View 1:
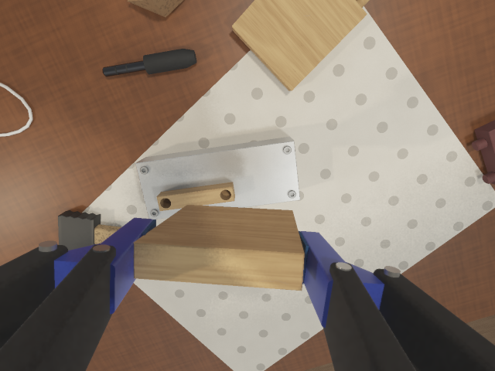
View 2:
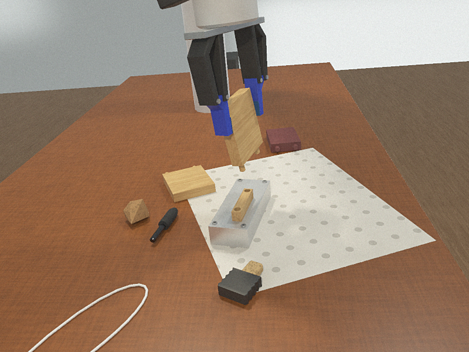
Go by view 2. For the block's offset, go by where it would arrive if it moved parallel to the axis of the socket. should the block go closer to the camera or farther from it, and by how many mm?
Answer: closer to the camera, 28 mm
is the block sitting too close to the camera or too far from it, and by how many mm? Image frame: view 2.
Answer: too far from the camera, 28 mm
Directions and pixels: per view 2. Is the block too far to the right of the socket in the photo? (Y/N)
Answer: Y
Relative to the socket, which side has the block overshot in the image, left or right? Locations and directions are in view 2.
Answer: Right
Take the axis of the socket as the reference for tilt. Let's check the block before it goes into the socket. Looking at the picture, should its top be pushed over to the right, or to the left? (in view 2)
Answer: Right
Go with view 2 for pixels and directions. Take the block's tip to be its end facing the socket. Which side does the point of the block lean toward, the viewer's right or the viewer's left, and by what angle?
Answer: The viewer's right, 10°
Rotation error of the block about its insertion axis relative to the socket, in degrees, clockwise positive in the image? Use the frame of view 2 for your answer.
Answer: +10
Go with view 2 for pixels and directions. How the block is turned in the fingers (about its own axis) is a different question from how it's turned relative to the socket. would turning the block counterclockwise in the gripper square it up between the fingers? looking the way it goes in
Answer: no
